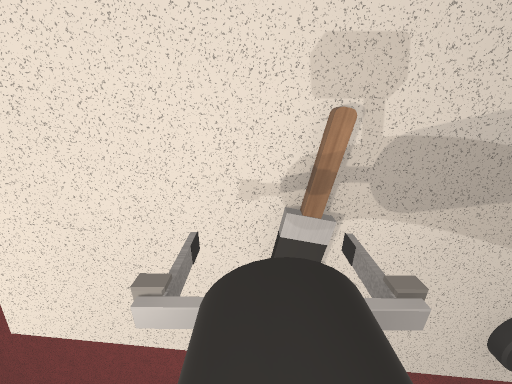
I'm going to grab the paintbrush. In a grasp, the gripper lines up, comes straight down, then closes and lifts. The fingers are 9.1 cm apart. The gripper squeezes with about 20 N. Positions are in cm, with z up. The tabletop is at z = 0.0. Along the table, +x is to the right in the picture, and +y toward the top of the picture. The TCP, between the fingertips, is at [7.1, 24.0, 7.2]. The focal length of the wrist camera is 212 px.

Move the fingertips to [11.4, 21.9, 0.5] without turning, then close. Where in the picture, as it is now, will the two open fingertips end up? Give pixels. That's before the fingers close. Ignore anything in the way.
[263, 218] and [357, 219]

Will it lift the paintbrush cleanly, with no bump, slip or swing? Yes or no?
Yes
